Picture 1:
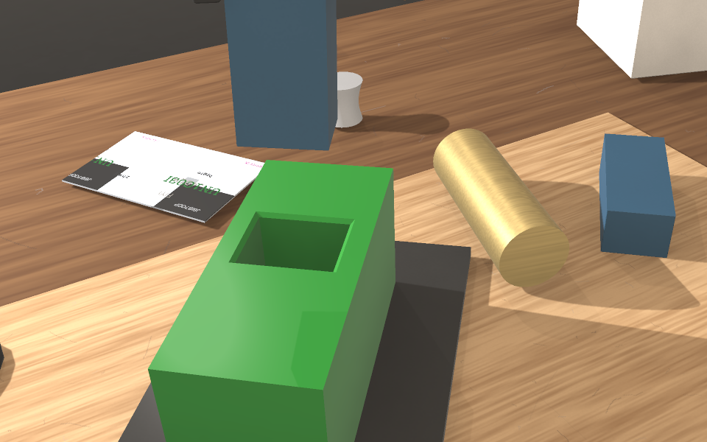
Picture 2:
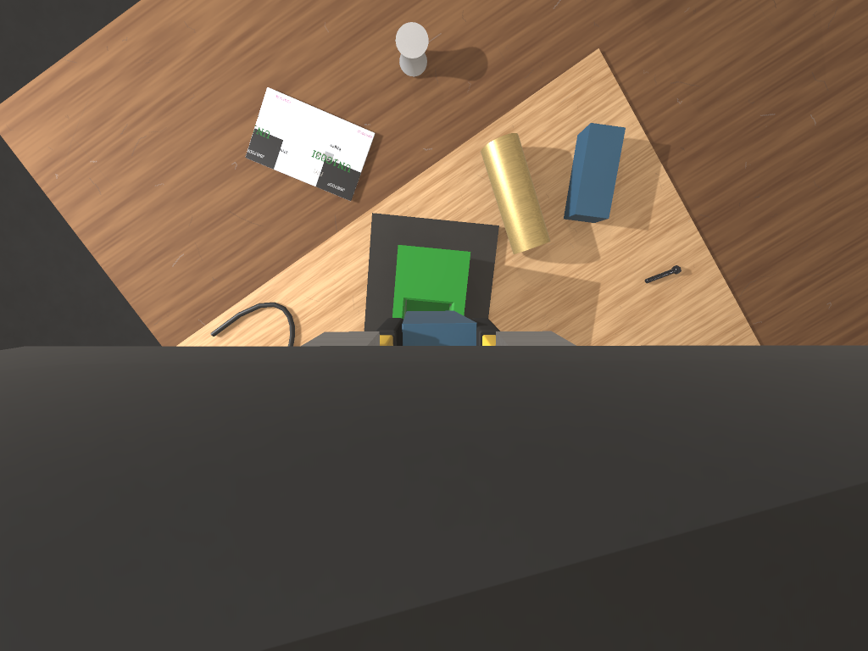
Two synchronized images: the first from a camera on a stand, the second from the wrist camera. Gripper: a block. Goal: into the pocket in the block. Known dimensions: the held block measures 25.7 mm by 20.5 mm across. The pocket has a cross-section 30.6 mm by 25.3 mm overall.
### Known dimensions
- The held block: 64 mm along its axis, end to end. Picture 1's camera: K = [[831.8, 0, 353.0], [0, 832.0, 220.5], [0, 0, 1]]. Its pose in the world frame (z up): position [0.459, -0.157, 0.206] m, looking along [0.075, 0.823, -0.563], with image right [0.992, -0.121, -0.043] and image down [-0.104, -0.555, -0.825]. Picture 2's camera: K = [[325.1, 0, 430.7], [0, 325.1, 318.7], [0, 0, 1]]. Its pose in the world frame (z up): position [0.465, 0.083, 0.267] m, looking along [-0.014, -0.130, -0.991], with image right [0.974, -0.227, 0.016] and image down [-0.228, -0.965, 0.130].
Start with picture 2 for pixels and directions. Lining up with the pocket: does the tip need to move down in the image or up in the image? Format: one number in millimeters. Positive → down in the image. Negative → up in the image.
0
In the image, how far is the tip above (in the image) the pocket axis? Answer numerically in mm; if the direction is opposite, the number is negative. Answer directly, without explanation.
0
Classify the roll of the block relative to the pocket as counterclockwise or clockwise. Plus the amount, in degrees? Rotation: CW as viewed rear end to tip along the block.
5.7° counterclockwise
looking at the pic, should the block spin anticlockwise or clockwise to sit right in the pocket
clockwise
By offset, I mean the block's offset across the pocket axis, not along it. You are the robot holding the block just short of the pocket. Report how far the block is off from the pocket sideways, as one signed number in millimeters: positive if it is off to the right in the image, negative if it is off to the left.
+2 mm
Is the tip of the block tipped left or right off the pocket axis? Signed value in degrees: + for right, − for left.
-2.1
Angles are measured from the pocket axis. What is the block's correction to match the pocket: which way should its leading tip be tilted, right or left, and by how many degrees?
Right, 2.1 degrees
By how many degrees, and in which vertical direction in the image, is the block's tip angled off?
2.2° down
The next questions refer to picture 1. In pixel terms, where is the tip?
(288, 132)
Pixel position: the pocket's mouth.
(293, 240)
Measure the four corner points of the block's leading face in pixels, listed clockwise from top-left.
(251, 115), (337, 119), (328, 151), (236, 146)
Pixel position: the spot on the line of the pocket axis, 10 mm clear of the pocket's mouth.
(291, 213)
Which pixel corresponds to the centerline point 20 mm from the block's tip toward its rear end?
(285, 66)
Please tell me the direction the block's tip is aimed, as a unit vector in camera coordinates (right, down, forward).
[0.00, 0.84, 0.54]
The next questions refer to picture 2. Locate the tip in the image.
(430, 329)
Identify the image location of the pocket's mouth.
(427, 321)
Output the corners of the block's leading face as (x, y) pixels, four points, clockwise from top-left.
(406, 311), (454, 310), (454, 348), (406, 348)
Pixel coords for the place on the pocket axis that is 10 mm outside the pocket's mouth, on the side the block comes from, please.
(427, 323)
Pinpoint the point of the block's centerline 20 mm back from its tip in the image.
(432, 335)
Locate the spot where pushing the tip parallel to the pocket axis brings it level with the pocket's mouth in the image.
(429, 320)
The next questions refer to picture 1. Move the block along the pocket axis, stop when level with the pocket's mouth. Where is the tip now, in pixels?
(299, 239)
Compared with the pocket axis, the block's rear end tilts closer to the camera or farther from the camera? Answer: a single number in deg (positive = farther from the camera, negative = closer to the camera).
1.7
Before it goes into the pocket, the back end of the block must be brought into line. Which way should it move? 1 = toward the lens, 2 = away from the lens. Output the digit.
1
